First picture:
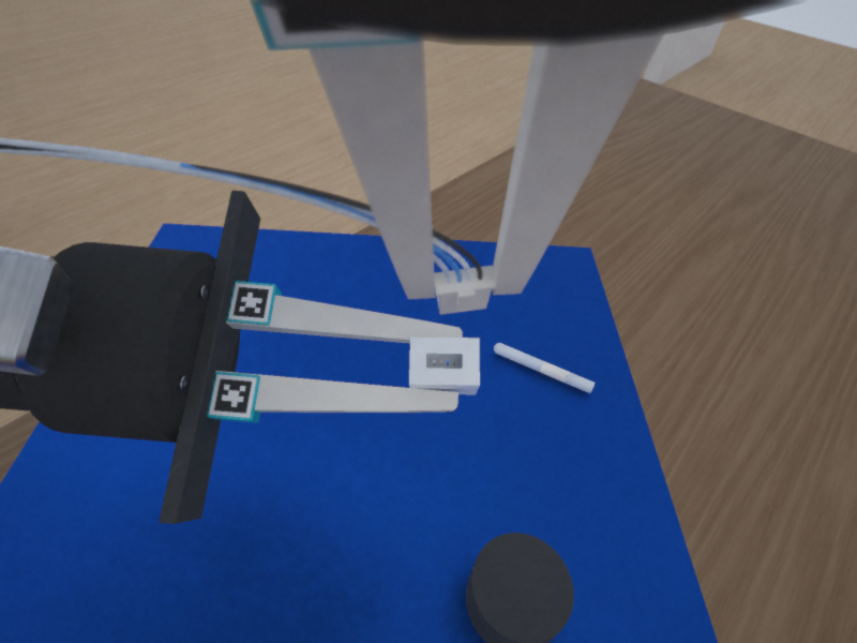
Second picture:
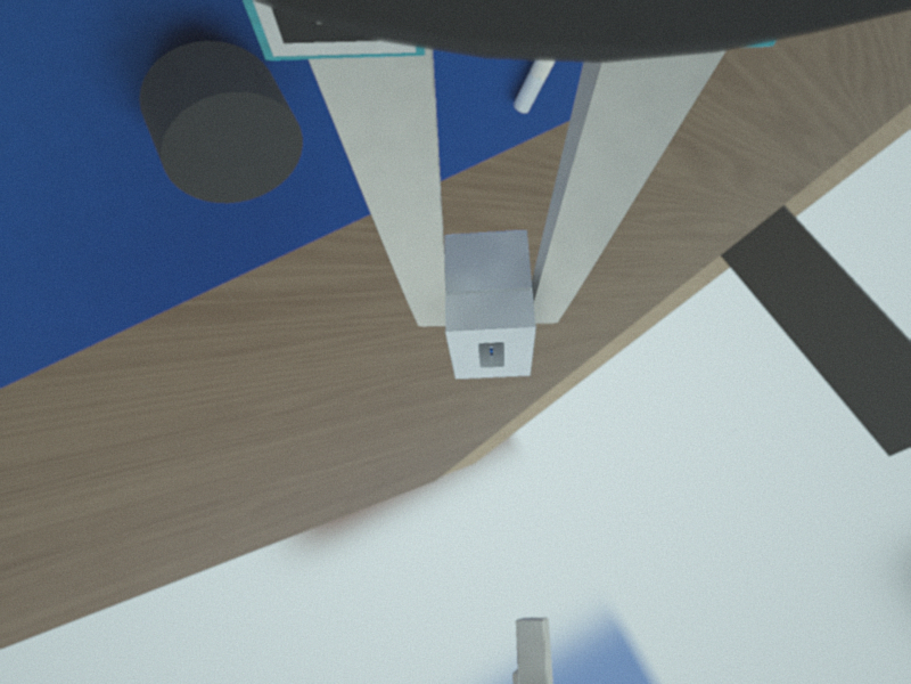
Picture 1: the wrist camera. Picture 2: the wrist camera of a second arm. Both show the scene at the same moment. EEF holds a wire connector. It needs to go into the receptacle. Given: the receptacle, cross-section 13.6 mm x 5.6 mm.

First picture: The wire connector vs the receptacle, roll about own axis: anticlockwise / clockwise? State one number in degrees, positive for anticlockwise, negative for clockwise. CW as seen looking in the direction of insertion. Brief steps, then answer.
Across its leading end, its midline runs from (438, 306) to (485, 300)
Matched to the receptacle, that would run from (438, 303) to (485, 303)
So it's rolled about 8° anticlockwise
=> 8
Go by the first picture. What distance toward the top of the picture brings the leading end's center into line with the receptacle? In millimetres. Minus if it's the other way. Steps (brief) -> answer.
Leading end at (461, 303), receptacle at (444, 360)
Gap along the axis ≈ 51.6 mm
Pushed straight in, it lands at (456, 347)
Its miss has a component of 13.2 px toward the top of the picture
Scale that way ≈ 2.63 px/mm
Offset = 13.2 / 2.63 = 5.0 mm
=> -5.0
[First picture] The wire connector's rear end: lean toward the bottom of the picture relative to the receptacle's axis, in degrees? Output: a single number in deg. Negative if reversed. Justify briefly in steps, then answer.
Leading end at (461, 303)
10 mm back along its center line: (463, 291)
If it were straight, that would be at (463, 290)
The difference has a component of 0.6 px toward the bottom of the picture
At about 3.66 px/mm, that's 0.6 / 3.66 = 0.2 mm
Its rear end leans asin(0.2 / 10) = 1° that way, so its leading end points toward the top of the picture
=> 1
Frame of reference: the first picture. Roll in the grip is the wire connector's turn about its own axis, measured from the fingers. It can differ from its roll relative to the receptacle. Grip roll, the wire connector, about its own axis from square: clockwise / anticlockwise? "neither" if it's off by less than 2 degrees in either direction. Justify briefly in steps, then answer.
Across its leading end, its midline runs from (438, 306) to (485, 300)
Square in the fingers, that would run from (438, 304) to (485, 302)
So it's rolled about 5° anticlockwise
=> anticlockwise
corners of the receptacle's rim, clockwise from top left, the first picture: (426, 353), (462, 353), (463, 368), (426, 368)
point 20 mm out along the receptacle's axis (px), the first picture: (445, 348)
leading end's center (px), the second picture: (532, 618)
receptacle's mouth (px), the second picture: (491, 355)
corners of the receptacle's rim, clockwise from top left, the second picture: (477, 343), (504, 341), (504, 366), (480, 368)
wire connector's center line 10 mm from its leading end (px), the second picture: (536, 681)
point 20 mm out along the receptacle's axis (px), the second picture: (496, 445)
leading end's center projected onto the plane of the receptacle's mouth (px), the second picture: (514, 362)
